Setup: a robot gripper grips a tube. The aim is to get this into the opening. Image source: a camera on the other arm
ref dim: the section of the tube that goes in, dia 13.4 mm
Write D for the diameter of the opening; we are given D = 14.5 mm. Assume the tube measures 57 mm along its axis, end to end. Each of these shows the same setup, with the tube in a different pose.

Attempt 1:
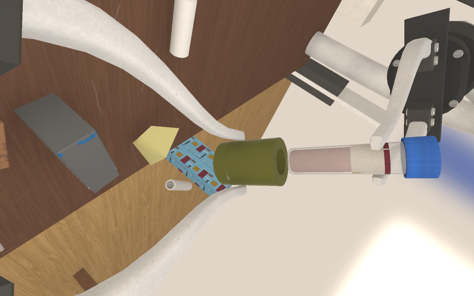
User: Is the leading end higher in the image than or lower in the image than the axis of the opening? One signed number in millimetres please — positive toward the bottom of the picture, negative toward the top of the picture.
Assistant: 0.0
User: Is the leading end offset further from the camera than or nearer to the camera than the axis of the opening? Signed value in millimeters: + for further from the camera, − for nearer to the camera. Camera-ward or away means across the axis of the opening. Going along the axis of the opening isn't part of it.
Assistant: 0.0
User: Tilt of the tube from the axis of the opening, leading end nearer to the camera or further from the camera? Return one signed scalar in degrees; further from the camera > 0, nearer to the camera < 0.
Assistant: 0
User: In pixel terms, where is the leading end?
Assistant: (290, 161)
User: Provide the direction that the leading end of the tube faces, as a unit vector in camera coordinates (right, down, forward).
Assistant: [-0.87, 0.06, 0.49]

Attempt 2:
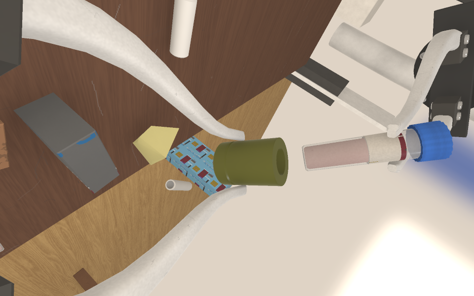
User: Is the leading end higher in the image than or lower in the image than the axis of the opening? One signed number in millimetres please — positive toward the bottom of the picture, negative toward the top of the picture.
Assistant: -1.3
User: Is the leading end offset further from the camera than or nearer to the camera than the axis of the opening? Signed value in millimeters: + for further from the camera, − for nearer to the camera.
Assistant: 2.3
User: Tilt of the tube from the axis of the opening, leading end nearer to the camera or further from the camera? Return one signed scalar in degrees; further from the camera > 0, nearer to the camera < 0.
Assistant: -10
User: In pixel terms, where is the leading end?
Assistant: (303, 158)
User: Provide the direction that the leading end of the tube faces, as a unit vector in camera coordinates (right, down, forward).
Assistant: [-0.93, 0.16, 0.32]

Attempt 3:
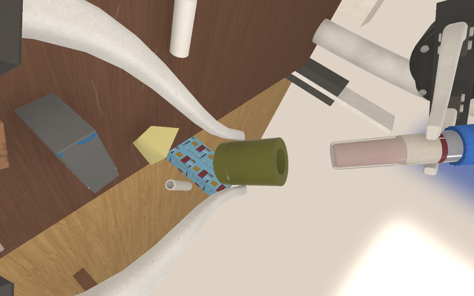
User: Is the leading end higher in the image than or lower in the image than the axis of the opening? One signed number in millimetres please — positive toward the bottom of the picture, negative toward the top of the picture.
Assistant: -1.9
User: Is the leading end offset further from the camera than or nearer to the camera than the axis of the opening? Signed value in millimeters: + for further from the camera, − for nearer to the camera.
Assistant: 0.7
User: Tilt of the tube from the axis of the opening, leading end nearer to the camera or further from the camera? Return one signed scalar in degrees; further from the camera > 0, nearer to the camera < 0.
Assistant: -15
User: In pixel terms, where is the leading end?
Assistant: (332, 155)
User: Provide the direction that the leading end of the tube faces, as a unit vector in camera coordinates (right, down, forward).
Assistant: [-0.96, 0.10, 0.25]
